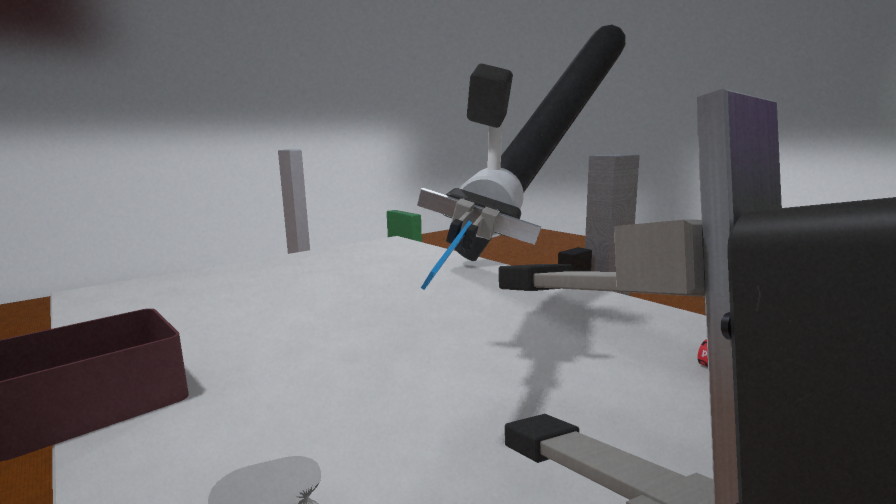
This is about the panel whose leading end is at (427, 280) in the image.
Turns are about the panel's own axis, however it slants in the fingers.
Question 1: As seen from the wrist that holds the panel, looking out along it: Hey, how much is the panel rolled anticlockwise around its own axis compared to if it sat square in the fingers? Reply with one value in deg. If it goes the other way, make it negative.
15.6

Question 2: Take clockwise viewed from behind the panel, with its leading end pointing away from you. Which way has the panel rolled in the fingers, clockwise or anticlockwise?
Anticlockwise

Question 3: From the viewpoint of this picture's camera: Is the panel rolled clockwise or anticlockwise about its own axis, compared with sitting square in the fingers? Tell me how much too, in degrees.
15.6 deg clockwise

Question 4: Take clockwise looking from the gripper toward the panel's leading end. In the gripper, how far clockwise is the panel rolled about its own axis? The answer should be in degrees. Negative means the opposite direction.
-15.6
